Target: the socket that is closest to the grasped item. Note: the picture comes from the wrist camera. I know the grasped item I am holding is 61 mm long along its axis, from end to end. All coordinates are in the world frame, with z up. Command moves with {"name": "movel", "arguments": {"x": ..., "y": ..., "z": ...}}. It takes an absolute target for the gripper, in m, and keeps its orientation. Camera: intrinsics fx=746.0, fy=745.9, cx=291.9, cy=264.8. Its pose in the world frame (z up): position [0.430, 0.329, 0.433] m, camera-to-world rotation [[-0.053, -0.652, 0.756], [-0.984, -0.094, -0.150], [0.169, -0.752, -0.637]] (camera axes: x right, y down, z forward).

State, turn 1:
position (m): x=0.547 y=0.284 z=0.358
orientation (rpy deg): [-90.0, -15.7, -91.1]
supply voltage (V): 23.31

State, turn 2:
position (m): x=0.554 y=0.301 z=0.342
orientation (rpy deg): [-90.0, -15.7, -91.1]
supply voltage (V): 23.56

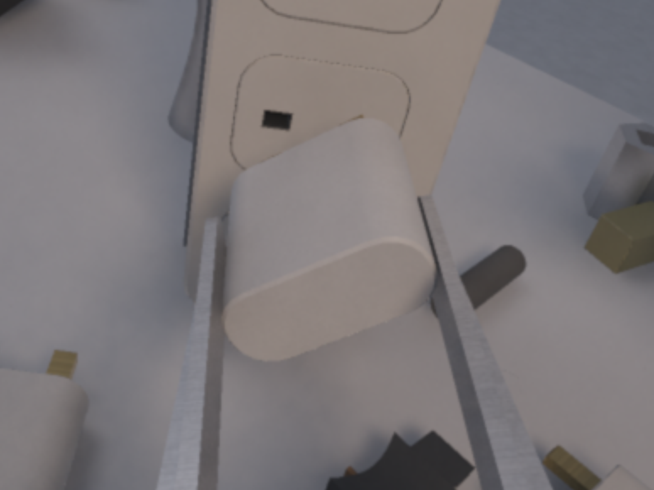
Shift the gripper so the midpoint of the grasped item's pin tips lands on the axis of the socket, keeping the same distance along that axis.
{"name": "movel", "arguments": {"x": 0.554, "y": 0.299, "z": 0.341}}

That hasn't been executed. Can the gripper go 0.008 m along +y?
{"name": "movel", "arguments": {"x": 0.554, "y": 0.309, "z": 0.342}}
